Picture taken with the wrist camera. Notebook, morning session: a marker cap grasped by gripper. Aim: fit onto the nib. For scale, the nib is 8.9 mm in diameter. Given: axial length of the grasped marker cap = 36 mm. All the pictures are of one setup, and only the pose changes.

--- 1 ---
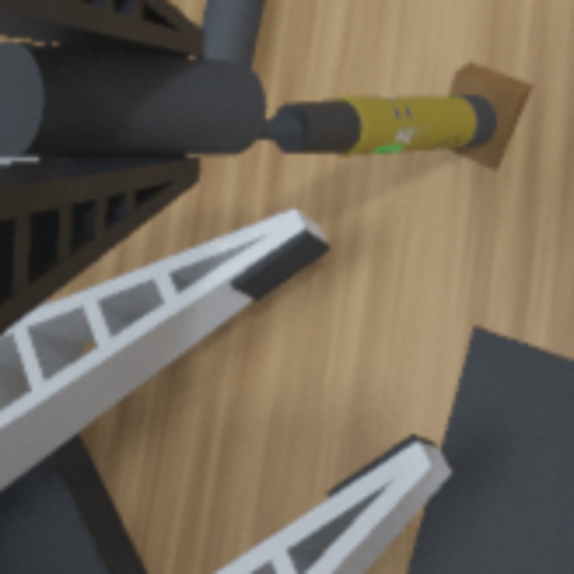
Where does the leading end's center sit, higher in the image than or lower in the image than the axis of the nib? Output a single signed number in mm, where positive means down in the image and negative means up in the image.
-3.2
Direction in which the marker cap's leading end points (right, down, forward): [0.56, 0.02, 0.83]

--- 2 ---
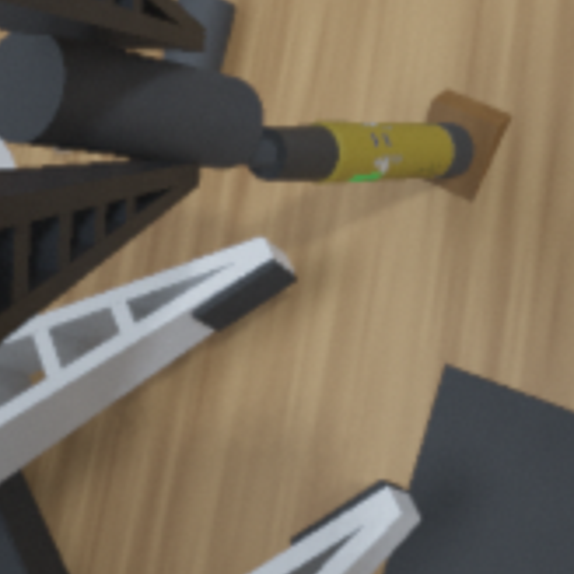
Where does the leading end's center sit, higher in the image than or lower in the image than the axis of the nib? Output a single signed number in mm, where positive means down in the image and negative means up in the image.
-4.3
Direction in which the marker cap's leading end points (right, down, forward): [0.48, 0.13, 0.87]

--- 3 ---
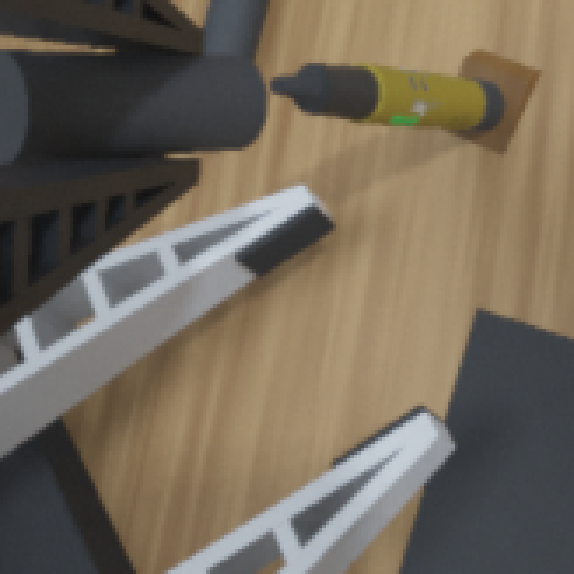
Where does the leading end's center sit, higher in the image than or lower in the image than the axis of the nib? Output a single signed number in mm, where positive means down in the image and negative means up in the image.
3.0
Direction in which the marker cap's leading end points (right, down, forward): [0.62, -0.02, 0.79]

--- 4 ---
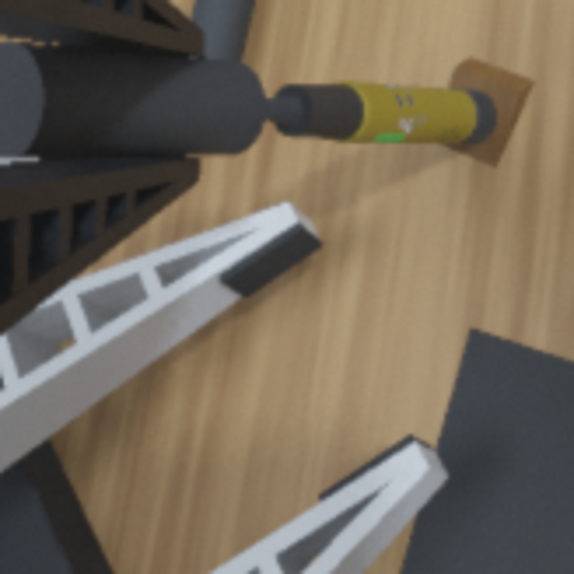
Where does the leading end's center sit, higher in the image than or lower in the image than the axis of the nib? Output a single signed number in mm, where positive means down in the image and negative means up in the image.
0.0
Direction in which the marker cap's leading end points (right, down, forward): [0.56, 0.02, 0.83]
